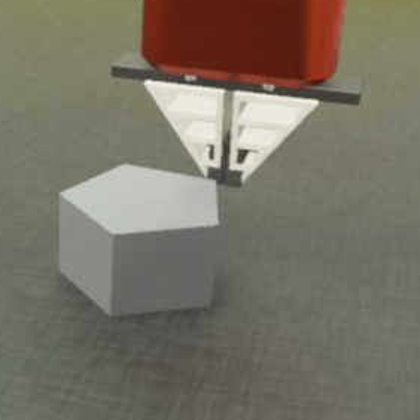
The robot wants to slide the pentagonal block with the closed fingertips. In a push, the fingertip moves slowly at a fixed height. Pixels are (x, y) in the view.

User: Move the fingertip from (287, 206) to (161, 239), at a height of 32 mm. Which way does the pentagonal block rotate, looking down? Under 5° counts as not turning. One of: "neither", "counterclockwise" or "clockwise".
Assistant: clockwise
